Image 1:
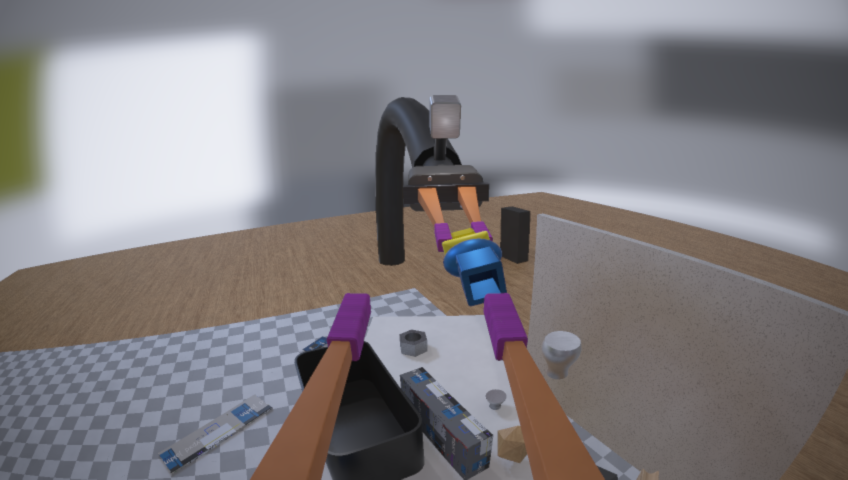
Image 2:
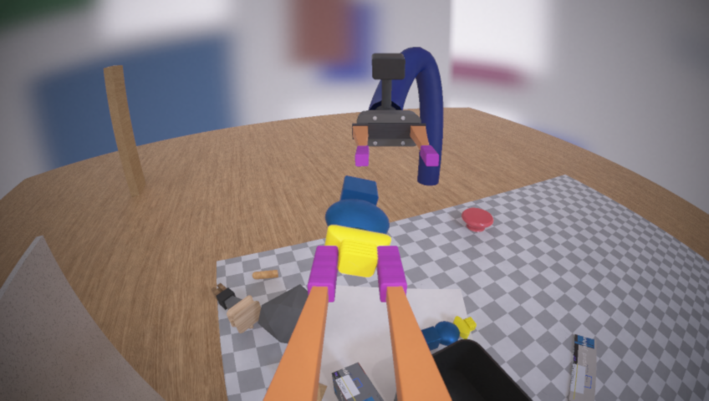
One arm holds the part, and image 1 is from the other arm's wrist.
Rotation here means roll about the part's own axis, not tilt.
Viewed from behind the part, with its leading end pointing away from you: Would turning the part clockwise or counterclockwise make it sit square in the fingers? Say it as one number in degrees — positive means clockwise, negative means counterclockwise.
-12

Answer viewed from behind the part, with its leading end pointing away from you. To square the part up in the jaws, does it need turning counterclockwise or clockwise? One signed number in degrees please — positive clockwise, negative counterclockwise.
-12
